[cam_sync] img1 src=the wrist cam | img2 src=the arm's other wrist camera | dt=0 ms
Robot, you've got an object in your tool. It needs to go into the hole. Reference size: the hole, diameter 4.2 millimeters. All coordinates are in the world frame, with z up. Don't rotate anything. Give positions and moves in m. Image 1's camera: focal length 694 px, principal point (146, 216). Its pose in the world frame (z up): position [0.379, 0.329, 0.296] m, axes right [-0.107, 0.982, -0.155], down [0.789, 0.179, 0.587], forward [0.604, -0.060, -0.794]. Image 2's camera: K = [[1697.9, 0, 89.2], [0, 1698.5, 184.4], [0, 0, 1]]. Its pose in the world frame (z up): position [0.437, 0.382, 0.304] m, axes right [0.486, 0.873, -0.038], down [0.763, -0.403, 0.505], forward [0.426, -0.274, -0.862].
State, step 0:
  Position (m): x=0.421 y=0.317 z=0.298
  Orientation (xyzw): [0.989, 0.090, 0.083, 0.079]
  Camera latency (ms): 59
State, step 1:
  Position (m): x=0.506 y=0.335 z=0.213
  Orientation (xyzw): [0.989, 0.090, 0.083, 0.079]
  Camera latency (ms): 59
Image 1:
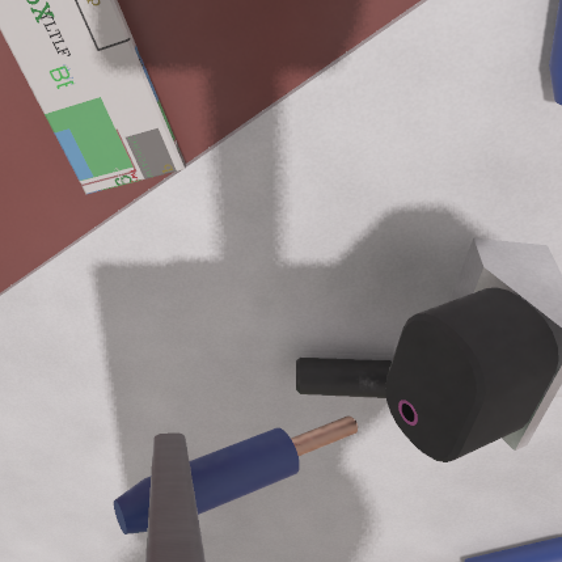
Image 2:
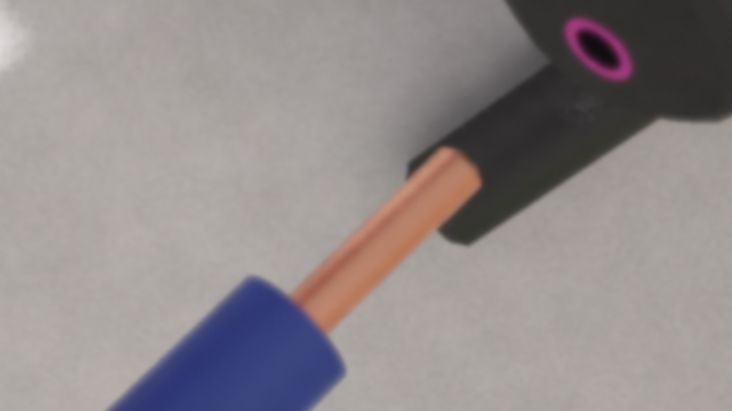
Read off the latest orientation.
[0.989, 0.090, 0.083, 0.079]
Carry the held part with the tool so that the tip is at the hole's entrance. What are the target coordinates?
x=0.504 y=0.347 z=0.208
